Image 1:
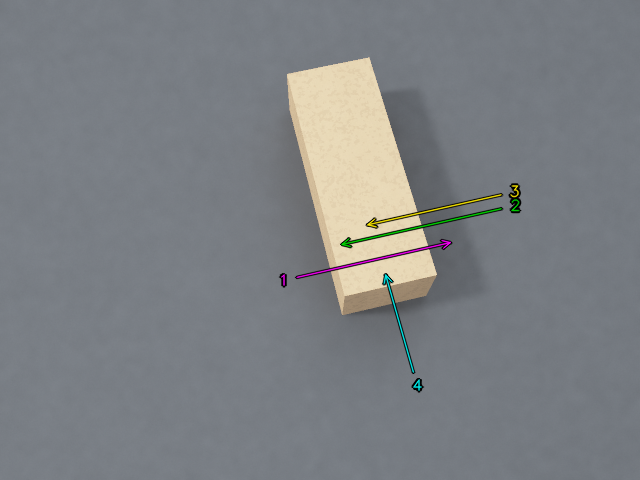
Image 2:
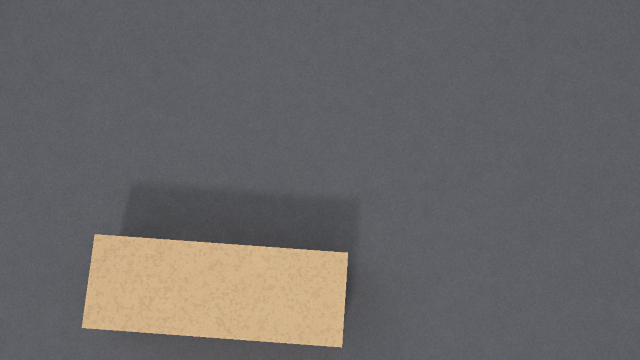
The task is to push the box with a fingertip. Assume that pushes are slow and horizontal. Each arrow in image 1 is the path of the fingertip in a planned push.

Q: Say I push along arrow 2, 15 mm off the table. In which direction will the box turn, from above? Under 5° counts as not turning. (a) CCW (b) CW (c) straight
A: b

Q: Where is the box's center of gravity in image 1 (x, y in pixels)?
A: [355, 184]
